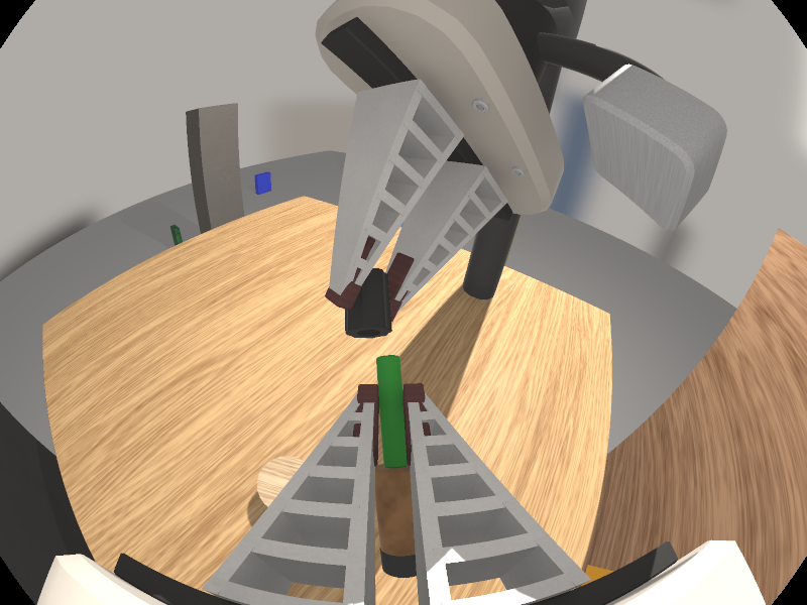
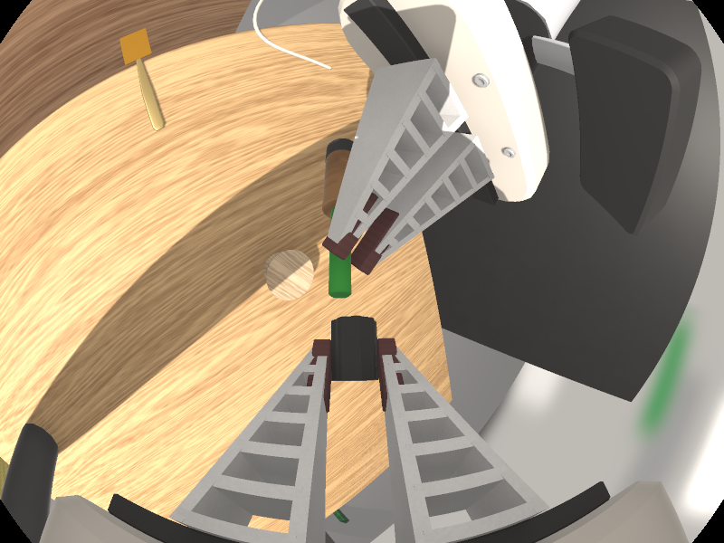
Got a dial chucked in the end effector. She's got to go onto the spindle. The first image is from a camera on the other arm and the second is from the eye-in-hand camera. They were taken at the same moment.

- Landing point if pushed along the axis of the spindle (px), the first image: (370, 357)
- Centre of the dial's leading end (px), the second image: (353, 321)
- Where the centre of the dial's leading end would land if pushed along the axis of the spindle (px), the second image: (353, 298)
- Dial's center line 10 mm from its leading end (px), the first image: (367, 304)
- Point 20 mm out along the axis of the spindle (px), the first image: (384, 299)
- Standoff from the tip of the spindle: 8.1 mm
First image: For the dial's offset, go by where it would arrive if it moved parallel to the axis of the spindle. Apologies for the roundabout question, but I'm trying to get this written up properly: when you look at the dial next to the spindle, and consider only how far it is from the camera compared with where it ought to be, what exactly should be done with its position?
Move it farther from the camera
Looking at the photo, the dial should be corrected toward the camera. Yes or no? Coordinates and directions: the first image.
No
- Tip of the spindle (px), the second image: (339, 295)
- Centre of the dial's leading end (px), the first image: (368, 333)
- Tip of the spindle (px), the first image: (388, 357)
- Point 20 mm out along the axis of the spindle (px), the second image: (340, 354)
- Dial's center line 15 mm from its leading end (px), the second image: (354, 365)
